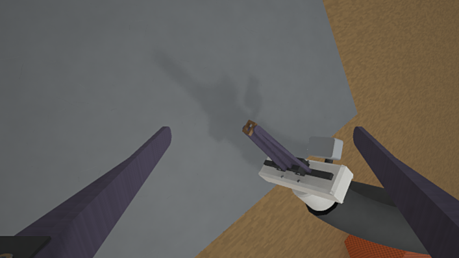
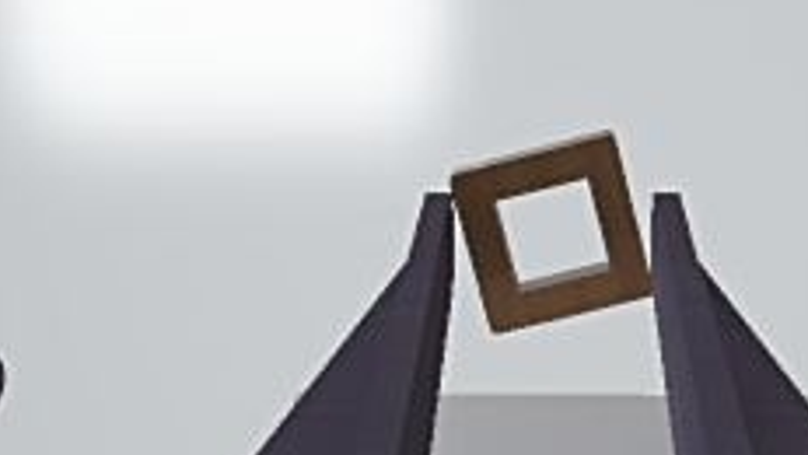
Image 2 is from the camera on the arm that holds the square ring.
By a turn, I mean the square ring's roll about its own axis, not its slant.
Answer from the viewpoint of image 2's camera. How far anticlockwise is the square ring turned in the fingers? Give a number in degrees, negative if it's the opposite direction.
15

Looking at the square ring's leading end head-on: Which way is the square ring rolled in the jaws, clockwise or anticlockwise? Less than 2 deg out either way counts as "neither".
clockwise
